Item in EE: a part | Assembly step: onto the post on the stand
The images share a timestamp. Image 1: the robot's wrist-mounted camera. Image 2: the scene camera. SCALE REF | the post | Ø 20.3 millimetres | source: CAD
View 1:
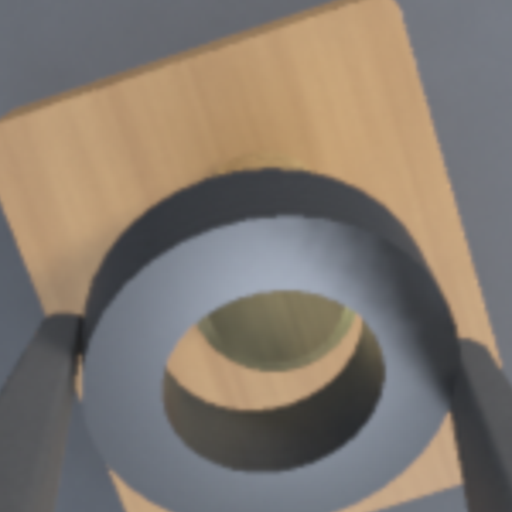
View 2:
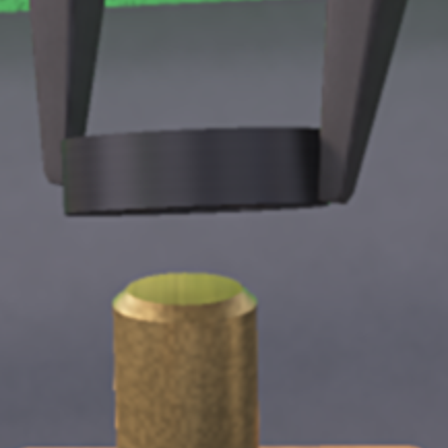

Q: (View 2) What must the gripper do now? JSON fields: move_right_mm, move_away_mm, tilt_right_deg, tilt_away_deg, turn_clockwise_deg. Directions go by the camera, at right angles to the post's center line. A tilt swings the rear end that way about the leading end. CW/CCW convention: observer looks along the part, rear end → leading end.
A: {"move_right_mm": -1.9, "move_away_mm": 0.9, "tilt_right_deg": 1, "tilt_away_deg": -16, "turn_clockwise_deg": 0}
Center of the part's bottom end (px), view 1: [260, 326]
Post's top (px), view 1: [275, 296]
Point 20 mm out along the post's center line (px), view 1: [283, 356]
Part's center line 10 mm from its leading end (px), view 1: [274, 382]
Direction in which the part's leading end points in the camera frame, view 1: [-0.14, -0.50, 0.85]
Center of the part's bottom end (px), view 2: [195, 211]
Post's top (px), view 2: [184, 288]
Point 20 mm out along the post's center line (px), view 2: [181, 151]
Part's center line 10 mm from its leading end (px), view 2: [193, 140]
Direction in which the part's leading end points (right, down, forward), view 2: [0.03, 1.00, -0.04]
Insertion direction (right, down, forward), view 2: [0.05, 0.97, 0.24]
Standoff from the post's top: 11.6 mm
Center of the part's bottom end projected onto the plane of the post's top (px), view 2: [197, 290]
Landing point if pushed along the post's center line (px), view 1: [257, 294]
